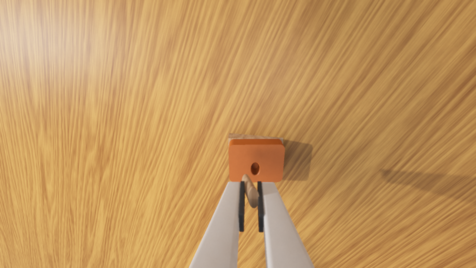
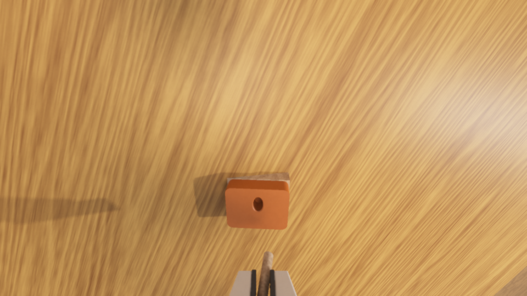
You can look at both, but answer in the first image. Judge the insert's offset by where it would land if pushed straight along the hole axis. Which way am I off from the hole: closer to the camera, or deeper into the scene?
Closer to the camera.

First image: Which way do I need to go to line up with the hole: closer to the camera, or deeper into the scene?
Deeper into the scene.

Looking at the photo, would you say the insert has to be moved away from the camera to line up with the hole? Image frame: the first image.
Yes

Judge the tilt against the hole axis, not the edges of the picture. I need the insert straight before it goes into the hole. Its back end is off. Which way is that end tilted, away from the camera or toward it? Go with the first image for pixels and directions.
Toward the camera.

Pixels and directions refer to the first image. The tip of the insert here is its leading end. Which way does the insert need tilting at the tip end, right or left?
Right

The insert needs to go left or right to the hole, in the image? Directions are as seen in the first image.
Right

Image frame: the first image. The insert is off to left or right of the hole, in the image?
Left

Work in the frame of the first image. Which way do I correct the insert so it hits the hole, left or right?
right
